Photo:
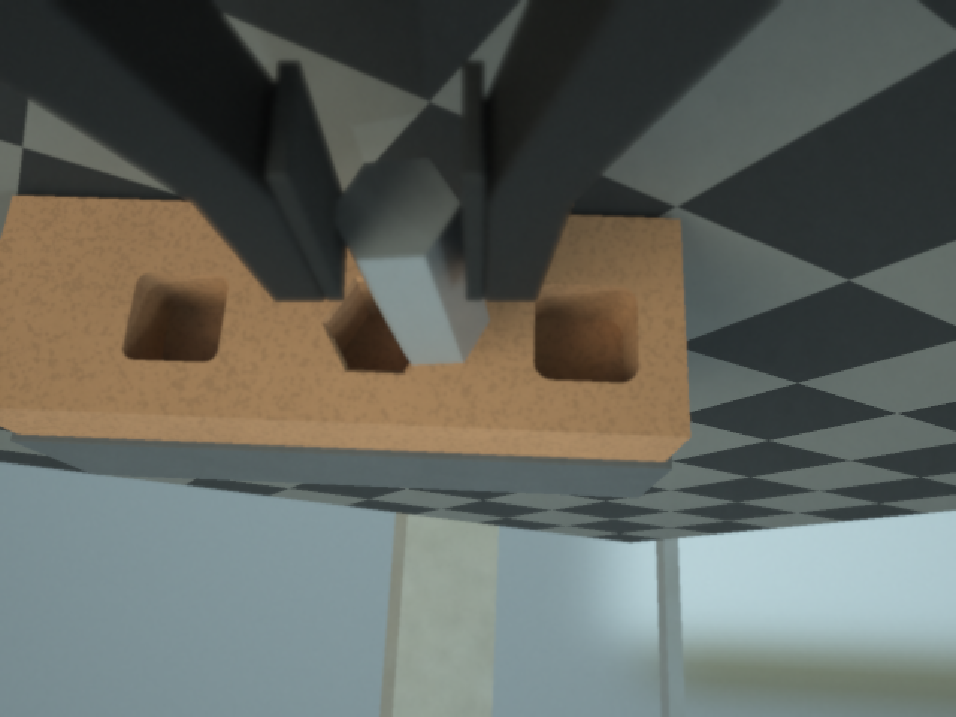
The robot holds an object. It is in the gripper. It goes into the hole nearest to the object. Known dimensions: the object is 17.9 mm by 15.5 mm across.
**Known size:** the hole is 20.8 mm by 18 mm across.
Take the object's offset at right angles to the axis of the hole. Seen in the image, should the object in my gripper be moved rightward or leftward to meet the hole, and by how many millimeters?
Leftward, 10.4 mm
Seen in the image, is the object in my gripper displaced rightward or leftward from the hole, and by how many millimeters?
Rightward, 10.4 mm
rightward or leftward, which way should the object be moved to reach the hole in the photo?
leftward
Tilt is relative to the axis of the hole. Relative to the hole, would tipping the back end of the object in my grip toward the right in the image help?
Yes
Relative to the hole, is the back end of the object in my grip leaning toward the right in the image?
No
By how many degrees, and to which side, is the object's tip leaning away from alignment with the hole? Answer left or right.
6 degrees, right
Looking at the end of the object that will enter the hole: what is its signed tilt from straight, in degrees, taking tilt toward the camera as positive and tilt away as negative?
6°
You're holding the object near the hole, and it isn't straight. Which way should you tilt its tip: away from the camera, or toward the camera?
away
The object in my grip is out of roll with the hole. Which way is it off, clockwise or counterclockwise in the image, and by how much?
Counterclockwise, by 2°.
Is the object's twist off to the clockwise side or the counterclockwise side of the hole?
counterclockwise
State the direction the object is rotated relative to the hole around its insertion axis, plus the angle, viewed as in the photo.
counterclockwise, 2°
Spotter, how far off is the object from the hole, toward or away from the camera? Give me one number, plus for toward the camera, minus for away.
+7.2 mm
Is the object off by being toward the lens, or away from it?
Toward the lens, 7.2 mm.
